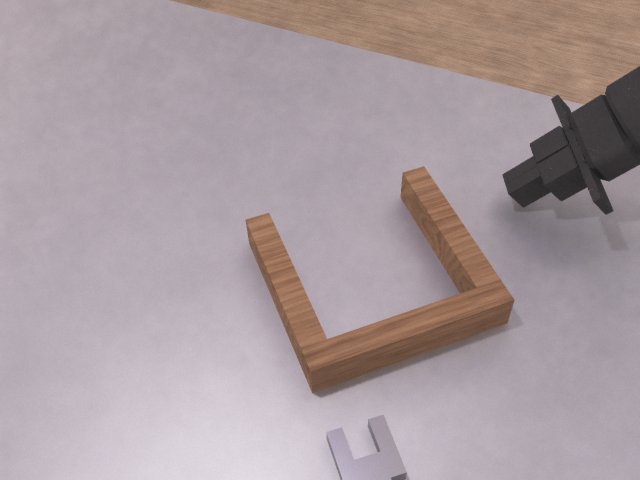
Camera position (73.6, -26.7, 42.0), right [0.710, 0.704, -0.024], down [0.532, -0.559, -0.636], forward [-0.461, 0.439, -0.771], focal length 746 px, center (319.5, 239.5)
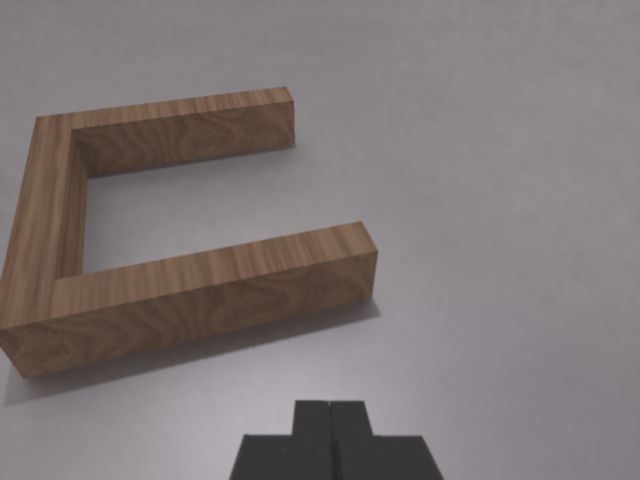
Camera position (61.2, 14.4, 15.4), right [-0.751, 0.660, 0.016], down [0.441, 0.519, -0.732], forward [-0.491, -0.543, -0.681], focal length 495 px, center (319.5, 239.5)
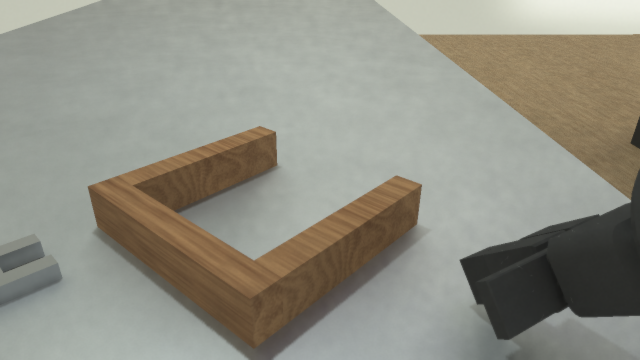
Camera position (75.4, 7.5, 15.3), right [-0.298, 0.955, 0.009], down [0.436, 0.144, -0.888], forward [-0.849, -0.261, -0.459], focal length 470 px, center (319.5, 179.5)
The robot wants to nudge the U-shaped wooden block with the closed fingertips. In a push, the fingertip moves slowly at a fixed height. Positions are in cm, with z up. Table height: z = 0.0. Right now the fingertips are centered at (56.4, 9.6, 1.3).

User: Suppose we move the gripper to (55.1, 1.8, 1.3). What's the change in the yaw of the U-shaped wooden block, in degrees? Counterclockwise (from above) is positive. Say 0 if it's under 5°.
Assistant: 0
